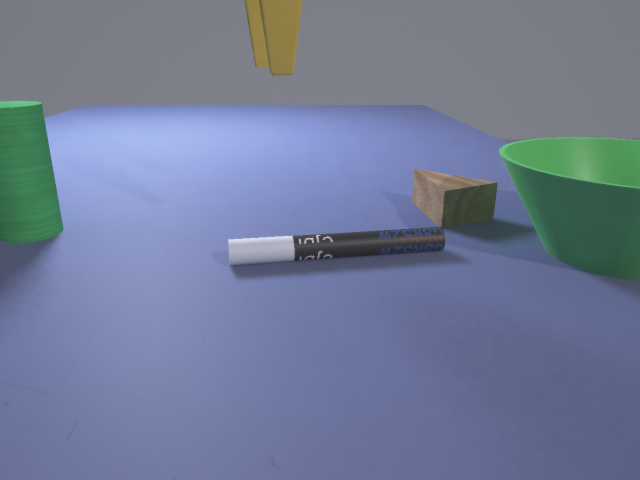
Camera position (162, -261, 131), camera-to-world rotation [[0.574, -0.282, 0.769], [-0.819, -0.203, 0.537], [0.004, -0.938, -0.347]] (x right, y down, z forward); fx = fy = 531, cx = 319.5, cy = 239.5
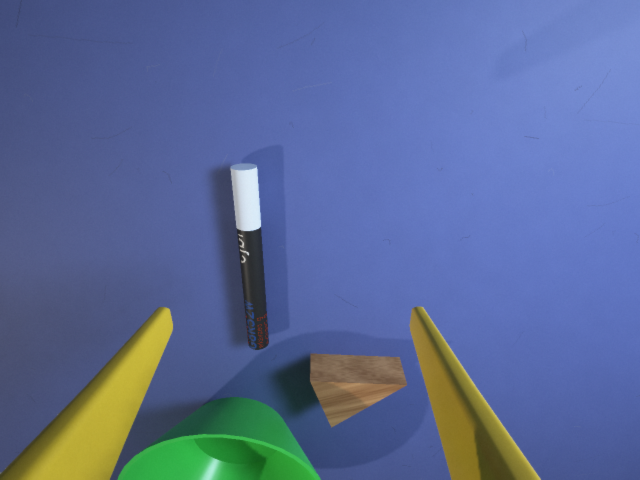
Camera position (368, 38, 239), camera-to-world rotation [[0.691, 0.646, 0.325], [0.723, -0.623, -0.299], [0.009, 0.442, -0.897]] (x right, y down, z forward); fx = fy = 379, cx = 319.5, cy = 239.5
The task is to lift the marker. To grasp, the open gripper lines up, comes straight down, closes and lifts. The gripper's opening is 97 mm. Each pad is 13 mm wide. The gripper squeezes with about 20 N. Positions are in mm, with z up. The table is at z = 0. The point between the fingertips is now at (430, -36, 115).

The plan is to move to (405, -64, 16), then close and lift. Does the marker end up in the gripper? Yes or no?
No

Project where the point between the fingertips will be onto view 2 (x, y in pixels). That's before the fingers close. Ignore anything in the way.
(242, 222)
